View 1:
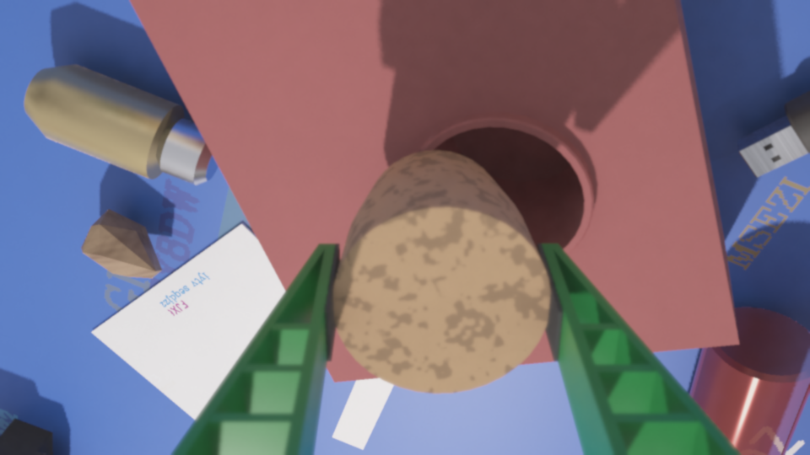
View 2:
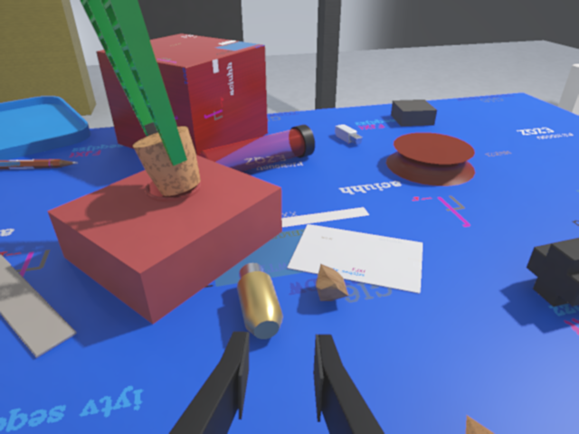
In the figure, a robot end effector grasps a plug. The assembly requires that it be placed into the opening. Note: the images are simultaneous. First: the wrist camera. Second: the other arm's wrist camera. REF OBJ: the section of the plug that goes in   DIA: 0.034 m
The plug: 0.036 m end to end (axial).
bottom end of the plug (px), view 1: (434, 213)
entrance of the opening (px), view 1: (498, 201)
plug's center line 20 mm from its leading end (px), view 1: (438, 260)
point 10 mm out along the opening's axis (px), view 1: (491, 230)
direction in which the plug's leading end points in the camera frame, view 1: [0.00, -0.44, 0.90]
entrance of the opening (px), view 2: (173, 184)
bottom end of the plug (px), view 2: (181, 186)
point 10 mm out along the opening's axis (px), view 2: (170, 172)
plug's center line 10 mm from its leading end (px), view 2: (175, 173)
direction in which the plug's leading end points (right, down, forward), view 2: [0.26, 0.87, 0.43]
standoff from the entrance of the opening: 4 mm
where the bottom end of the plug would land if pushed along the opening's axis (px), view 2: (181, 191)
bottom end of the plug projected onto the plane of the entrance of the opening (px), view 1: (438, 202)
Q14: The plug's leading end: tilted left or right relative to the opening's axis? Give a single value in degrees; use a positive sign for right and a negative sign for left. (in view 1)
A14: -11
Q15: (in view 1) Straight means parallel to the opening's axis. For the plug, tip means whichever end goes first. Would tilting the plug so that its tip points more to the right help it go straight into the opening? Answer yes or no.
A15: yes
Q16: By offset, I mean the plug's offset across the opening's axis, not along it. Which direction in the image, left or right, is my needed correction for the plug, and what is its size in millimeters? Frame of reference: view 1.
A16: Right, 12 mm
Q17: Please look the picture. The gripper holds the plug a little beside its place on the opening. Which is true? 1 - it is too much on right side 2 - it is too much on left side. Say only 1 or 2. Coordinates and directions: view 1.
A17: 2
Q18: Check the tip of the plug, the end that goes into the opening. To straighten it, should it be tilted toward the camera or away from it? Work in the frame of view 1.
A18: Toward the camera
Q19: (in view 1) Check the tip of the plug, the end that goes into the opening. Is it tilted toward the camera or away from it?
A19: Away from it
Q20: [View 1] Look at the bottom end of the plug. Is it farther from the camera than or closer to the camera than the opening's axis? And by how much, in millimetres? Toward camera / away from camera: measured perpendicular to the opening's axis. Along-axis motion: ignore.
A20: 5 mm farther
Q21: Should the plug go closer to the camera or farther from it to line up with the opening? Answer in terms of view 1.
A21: Closer
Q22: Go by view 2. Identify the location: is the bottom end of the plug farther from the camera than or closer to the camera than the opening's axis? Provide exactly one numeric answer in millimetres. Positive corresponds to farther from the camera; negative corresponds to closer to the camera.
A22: -11
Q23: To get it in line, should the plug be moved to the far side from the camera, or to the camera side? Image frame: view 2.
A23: To the far side from the camera, 11 mm.
